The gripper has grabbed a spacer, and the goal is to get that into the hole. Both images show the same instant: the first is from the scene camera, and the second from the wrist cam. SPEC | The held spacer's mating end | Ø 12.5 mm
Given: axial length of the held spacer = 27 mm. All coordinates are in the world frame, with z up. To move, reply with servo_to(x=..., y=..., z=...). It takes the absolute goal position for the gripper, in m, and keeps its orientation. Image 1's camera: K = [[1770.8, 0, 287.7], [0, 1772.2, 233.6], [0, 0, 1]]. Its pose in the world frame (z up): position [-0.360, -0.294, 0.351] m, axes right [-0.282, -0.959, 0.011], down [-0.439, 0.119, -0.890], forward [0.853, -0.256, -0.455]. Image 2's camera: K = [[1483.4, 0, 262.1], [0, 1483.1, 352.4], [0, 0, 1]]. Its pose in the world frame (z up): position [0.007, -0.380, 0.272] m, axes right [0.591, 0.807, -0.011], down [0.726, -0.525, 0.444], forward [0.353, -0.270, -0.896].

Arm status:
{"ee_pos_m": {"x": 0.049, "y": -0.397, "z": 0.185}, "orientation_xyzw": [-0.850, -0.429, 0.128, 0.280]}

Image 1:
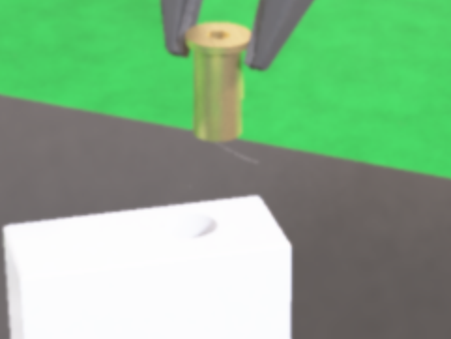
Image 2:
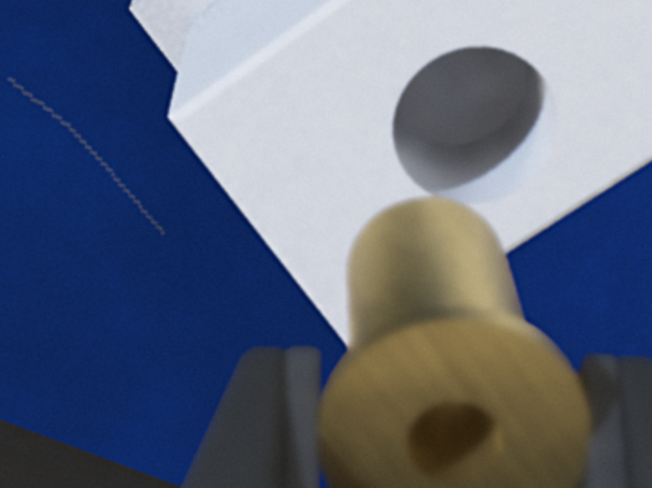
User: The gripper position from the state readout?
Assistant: {"x": 0.049, "y": -0.397, "z": 0.185}

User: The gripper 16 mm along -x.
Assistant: servo_to(x=0.033, y=-0.397, z=0.185)

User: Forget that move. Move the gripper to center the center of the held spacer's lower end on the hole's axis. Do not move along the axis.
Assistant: servo_to(x=0.051, y=-0.390, z=0.185)

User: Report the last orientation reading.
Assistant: [-0.850, -0.429, 0.128, 0.280]
